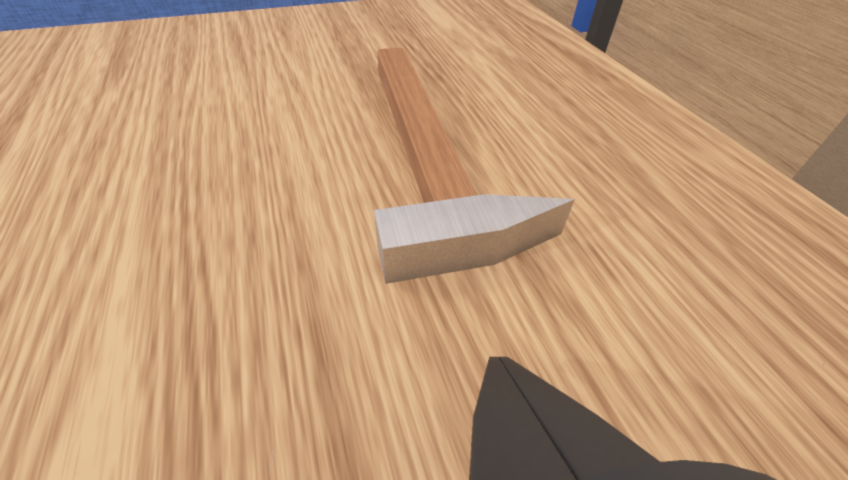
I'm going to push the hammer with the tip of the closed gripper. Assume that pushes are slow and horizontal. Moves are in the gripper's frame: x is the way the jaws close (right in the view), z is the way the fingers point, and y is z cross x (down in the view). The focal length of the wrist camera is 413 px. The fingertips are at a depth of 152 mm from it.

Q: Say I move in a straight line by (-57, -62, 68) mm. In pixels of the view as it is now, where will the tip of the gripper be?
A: (364, 194)

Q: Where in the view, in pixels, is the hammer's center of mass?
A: (452, 217)

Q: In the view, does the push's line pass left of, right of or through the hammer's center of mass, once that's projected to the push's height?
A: Left of it

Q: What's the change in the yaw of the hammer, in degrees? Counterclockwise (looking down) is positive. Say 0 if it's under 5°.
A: -40

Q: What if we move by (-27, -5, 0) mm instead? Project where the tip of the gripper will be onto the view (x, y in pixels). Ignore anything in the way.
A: (424, 347)

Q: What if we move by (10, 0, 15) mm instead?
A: (515, 347)

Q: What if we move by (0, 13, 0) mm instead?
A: (496, 396)

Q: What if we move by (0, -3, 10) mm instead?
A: (492, 344)

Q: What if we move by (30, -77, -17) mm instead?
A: (610, 144)
